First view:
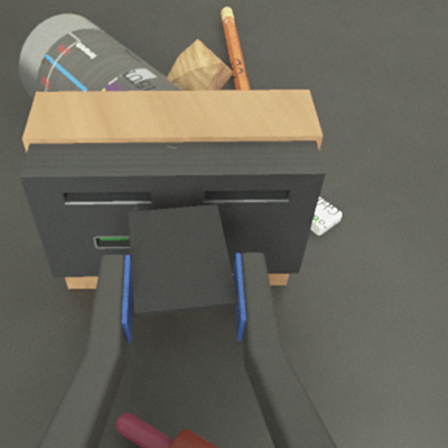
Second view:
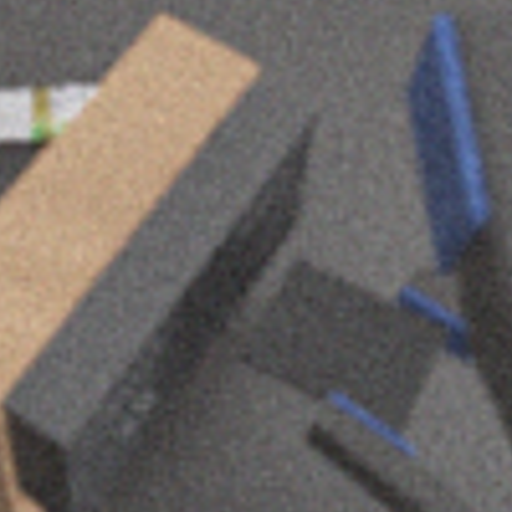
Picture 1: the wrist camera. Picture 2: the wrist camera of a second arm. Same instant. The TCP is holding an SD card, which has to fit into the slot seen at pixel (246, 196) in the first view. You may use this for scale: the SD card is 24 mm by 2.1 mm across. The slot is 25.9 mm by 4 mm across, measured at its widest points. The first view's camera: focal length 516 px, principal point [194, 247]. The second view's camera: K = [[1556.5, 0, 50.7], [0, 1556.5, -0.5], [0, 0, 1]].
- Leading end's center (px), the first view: [172, 210]
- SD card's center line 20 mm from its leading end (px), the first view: [181, 268]
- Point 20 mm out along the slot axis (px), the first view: [253, 246]
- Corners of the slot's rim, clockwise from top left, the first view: [204, 192], [289, 191], [287, 200], [204, 201]
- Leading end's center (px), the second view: [268, 307]
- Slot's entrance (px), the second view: [257, 209]
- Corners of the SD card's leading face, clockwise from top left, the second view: [295, 255], [294, 260], [239, 360], [240, 355]
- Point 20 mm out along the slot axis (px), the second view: [341, 259]
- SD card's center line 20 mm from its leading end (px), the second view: [365, 354]
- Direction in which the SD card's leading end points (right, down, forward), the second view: [-0.86, -0.38, 0.34]
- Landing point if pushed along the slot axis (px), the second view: [199, 264]
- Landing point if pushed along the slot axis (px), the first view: [173, 171]
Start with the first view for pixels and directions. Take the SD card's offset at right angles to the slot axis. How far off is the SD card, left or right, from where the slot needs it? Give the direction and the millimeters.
21.4 mm left
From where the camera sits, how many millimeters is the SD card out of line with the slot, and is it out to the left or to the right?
21.4 mm, to the left
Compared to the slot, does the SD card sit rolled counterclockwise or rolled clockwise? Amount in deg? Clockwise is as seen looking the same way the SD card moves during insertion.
0°
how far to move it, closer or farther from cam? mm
farther, 12.1 mm
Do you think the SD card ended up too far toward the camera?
Yes
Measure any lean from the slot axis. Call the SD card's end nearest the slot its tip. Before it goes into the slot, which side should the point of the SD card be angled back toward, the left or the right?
It should be angled back toward the right.
